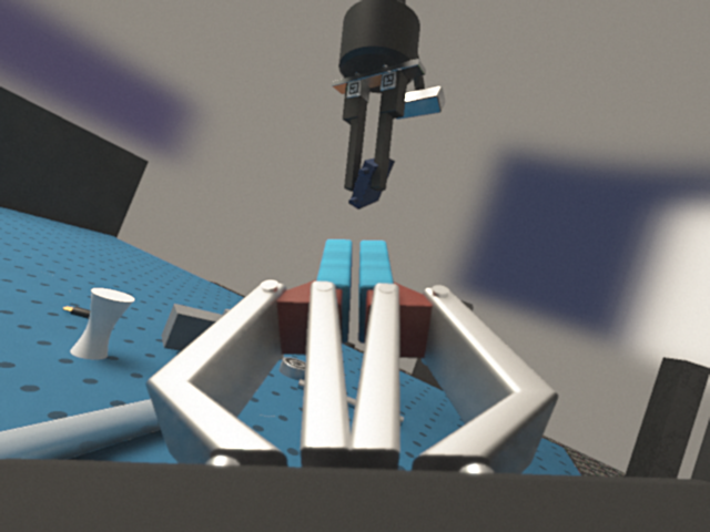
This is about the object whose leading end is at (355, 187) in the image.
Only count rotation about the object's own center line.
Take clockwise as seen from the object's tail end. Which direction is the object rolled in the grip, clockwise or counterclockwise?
counterclockwise
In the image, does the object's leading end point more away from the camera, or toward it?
toward
